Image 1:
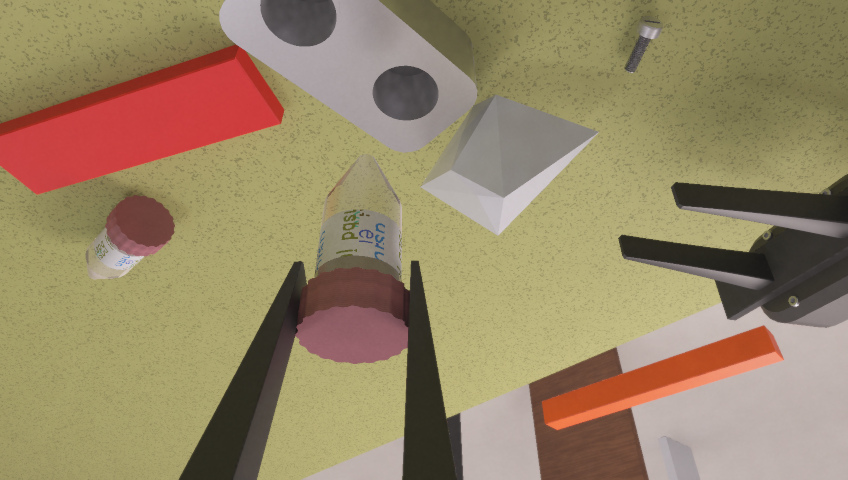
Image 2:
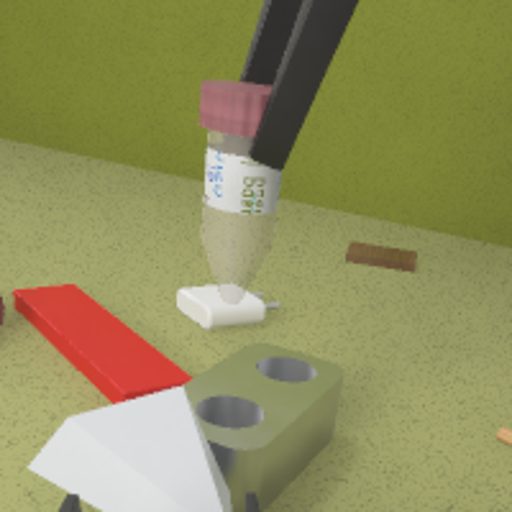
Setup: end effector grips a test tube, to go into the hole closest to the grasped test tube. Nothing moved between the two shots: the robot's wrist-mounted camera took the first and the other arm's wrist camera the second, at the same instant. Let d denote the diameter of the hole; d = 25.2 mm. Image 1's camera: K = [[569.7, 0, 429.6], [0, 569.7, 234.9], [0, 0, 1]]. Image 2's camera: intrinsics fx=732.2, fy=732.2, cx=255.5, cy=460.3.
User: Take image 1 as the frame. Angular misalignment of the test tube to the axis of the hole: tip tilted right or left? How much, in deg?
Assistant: left, 1°
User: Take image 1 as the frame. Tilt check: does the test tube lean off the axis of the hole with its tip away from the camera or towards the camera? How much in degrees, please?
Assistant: 0°
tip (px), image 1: (366, 160)
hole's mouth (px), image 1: (405, 94)
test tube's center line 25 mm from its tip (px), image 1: (362, 216)
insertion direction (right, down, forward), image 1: [-0.01, -0.77, 0.64]
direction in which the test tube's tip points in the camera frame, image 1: [-0.02, -0.77, 0.64]
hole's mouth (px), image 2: (230, 411)
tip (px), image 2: (231, 301)
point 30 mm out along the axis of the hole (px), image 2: (237, 333)
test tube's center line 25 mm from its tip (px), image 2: (238, 229)
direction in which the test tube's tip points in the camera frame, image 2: [-0.11, 0.84, 0.53]
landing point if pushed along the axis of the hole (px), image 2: (222, 395)
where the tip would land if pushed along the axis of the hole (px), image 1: (372, 93)
